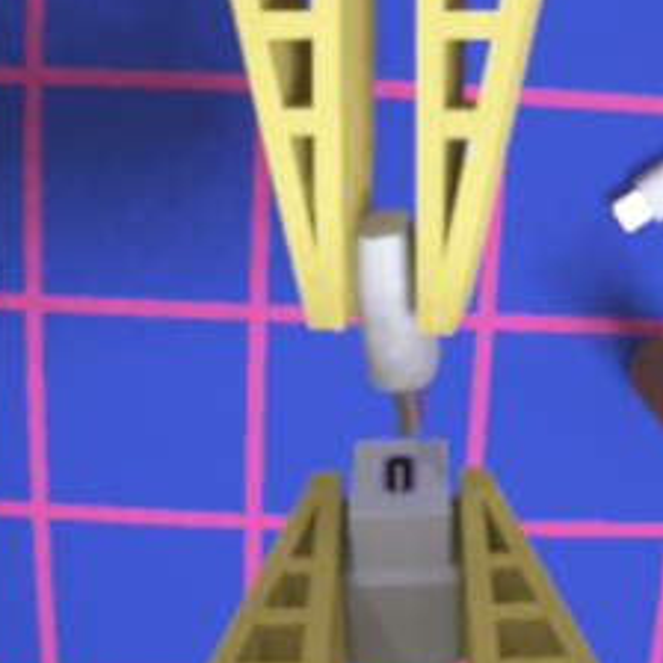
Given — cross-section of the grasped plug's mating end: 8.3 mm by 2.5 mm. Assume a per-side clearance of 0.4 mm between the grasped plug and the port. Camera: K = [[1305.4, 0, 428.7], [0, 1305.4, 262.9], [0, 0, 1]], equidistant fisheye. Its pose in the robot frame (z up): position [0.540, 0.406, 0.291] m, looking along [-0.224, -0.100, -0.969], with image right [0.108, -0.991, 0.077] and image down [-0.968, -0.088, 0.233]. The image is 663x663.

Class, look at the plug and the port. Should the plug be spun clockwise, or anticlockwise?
anticlockwise

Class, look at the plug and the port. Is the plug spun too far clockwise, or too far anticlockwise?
clockwise

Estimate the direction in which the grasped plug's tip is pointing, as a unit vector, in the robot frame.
[-0.95, -0.24, -0.19]

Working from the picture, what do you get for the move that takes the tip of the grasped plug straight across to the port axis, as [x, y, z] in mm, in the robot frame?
[0.2, 1.8, -2.7]

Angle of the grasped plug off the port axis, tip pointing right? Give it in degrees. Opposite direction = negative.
6

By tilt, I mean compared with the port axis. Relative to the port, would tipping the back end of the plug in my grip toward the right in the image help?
Yes

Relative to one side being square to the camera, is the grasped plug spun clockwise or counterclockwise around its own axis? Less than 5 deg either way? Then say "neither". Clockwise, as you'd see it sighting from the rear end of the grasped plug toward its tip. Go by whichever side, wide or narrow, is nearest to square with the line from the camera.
Clockwise

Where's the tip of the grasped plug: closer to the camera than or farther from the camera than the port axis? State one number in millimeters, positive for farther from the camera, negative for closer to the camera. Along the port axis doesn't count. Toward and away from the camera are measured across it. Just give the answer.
-3

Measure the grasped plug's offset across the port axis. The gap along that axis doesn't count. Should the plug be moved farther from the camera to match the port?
Yes
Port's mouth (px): (399, 474)
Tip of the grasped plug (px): (413, 419)
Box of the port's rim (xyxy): [386, 455, 412, 493]
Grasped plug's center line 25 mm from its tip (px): (383, 226)
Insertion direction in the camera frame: [0.02, 0.93, 0.38]
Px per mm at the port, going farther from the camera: 4.2
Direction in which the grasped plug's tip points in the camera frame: [0.12, 0.90, 0.42]
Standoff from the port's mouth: 9 mm
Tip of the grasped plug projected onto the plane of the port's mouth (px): (415, 485)
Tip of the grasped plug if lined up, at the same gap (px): (397, 409)
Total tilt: 7 deg
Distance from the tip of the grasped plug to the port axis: 3 mm
